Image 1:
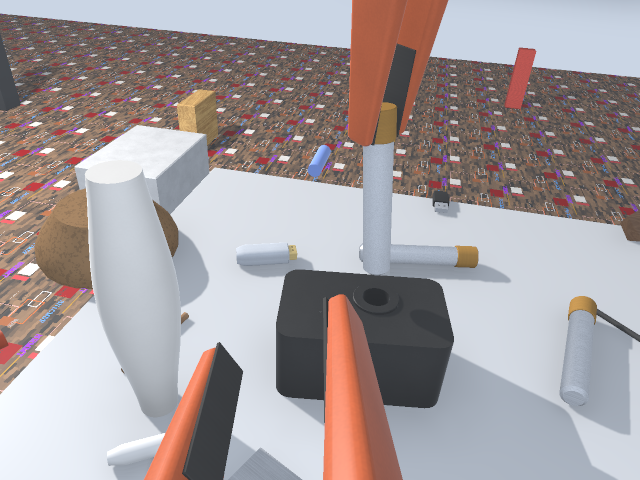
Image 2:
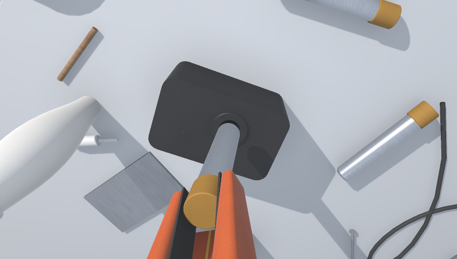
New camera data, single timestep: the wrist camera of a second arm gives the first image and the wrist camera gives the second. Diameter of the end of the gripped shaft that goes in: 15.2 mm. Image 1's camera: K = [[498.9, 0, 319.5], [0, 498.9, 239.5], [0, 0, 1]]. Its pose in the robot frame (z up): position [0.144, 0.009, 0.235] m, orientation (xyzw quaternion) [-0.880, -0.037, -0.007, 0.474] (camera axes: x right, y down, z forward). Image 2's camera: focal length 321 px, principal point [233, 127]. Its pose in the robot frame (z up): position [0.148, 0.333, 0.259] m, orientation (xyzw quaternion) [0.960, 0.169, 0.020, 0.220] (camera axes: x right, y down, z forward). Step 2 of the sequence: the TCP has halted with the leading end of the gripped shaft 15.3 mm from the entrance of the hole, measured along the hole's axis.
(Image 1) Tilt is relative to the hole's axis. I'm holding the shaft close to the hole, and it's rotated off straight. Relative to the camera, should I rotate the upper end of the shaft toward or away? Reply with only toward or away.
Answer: toward

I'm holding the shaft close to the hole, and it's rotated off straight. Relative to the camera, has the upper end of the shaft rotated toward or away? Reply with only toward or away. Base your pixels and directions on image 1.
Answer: away
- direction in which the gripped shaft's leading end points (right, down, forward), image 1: [0.04, 0.88, 0.48]
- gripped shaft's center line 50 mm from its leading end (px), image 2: [218, 165]
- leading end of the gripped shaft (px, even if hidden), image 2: [228, 132]
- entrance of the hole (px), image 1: [376, 296]
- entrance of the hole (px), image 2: [229, 130]
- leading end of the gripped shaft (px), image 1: [376, 270]
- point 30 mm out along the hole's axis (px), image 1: [382, 254]
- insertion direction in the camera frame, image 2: [0.04, -0.43, 0.90]
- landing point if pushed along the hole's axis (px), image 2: [229, 123]
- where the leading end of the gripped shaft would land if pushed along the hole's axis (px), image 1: [373, 290]
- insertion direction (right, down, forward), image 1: [-0.05, 0.83, 0.55]

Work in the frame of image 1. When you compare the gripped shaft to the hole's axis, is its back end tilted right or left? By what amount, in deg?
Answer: left, 6 degrees

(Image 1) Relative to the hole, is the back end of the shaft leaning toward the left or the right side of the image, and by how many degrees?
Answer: Toward the left side, 6 degrees
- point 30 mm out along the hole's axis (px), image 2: [227, 150]

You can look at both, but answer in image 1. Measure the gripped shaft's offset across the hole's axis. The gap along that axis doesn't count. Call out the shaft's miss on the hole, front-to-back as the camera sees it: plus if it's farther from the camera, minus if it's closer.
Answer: +5 mm
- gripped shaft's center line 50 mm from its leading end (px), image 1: [377, 188]

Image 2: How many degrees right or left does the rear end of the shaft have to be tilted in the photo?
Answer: 4° right.

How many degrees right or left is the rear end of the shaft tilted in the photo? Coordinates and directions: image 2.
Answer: 4° left.
